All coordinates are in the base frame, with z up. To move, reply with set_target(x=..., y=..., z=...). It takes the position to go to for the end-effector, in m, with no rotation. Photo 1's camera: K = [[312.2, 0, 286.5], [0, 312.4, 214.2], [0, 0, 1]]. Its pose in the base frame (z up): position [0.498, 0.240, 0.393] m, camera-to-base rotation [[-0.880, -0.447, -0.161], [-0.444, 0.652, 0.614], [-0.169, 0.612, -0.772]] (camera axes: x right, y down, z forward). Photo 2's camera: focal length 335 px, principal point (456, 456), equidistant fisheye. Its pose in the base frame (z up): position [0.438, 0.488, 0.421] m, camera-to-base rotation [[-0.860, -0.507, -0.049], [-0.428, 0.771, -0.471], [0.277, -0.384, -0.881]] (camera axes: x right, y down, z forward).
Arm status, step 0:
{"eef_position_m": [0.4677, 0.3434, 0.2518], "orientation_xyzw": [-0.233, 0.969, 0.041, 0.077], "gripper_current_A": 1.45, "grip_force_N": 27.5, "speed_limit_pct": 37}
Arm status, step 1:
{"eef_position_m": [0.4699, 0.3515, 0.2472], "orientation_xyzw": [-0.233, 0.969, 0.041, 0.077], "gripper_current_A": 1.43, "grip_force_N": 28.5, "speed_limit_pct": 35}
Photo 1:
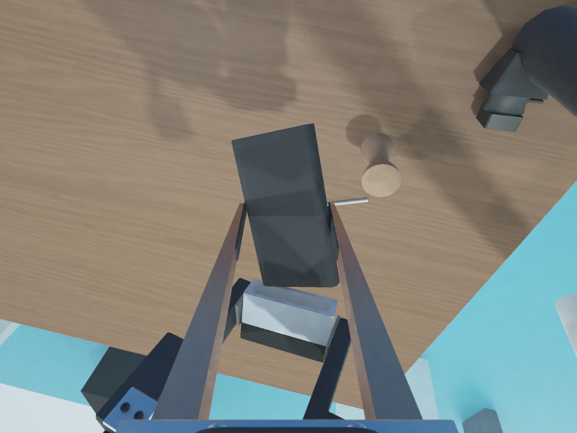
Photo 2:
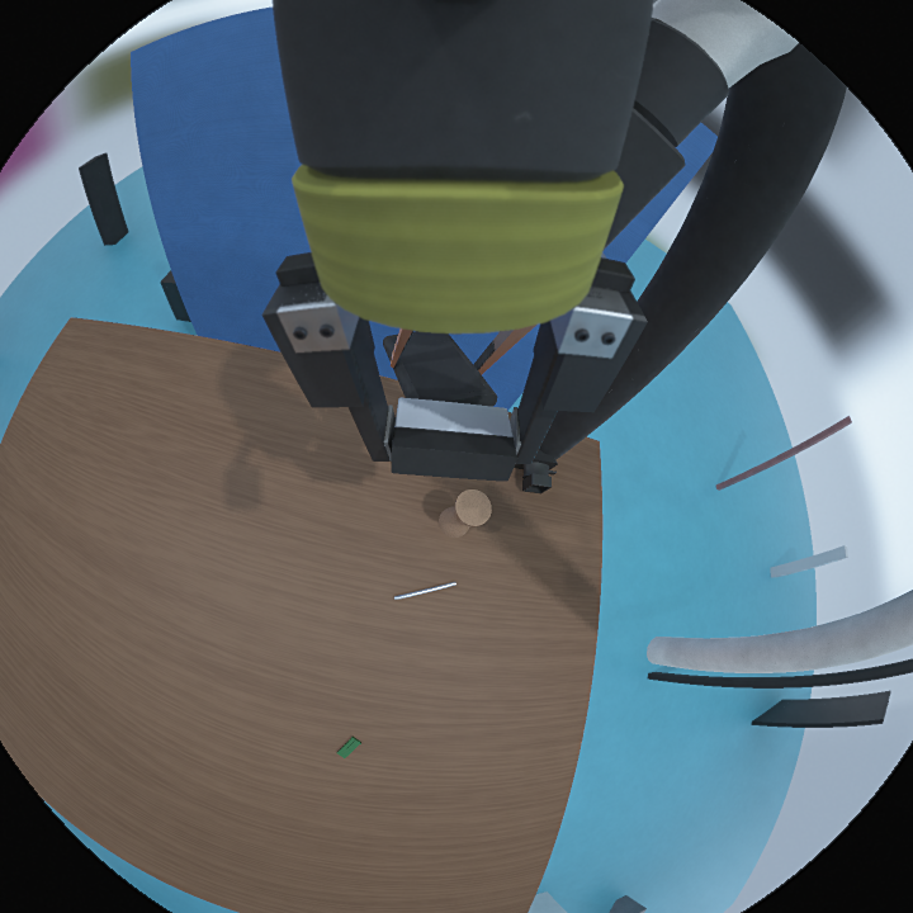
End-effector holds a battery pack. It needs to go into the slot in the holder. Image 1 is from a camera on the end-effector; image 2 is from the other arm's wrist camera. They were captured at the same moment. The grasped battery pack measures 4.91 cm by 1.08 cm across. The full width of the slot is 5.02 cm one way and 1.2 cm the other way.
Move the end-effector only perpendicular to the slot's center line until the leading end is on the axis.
set_target(x=0.4740, y=0.3527, z=0.2486)

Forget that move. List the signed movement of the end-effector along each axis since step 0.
[0.0022, 0.0081, -0.0046]

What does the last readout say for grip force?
28.5 N
